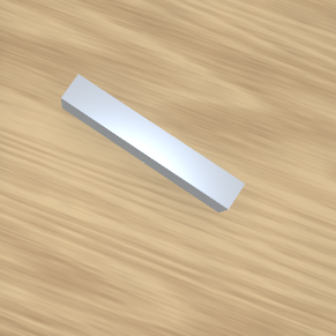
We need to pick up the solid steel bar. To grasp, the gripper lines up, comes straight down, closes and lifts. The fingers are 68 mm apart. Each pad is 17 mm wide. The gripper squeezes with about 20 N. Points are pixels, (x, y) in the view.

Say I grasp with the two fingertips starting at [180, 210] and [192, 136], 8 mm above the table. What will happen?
It swings in the fingers, since they grip too far from its center of mass.
